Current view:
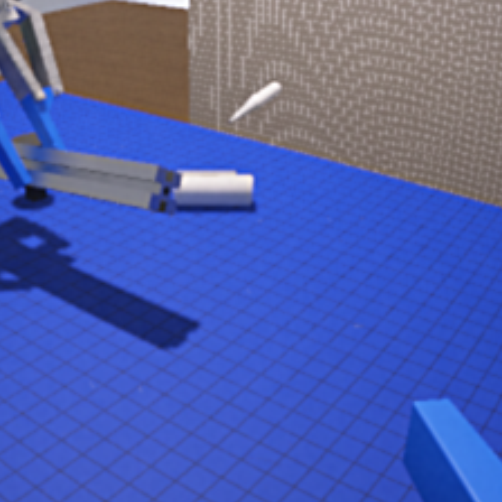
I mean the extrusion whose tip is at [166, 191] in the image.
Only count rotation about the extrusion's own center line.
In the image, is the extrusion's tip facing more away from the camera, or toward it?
toward

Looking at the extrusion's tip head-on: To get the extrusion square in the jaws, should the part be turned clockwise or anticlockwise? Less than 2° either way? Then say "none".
anticlockwise
